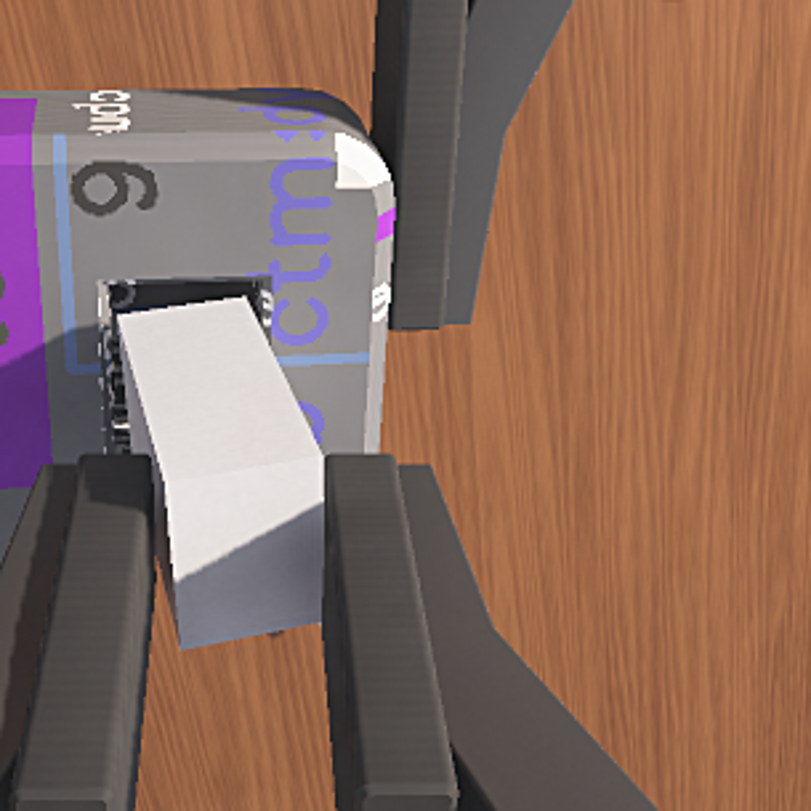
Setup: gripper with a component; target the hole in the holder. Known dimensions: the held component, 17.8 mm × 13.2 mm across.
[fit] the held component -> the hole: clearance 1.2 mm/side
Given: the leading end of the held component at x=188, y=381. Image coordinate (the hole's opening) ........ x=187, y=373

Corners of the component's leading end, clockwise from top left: x=116, y=315, x=245, y=296, x=253, y=441, x=132, y=462
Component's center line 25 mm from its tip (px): x=238, y=523
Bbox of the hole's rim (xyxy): [107, 284, 262, 458]
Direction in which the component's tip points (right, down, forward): [-0.26, -0.45, 0.86]
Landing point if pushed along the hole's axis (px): x=187, y=376

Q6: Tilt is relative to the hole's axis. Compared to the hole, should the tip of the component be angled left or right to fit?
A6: Right.

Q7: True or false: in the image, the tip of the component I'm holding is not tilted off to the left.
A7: False

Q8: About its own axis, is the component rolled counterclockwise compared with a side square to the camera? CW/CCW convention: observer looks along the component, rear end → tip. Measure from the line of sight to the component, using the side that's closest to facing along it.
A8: No

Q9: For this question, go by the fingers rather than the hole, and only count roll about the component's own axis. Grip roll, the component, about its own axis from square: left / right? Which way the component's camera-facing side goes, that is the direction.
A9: Left

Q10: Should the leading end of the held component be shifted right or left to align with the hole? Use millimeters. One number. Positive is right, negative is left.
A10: 0.0

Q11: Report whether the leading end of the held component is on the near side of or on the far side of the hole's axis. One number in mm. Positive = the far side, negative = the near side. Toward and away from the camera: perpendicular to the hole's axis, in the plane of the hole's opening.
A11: 0.3

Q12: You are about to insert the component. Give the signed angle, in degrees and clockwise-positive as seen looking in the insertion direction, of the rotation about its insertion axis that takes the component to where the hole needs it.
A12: +3°

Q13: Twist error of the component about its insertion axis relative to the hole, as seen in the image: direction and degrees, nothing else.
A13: counterclockwise 3°
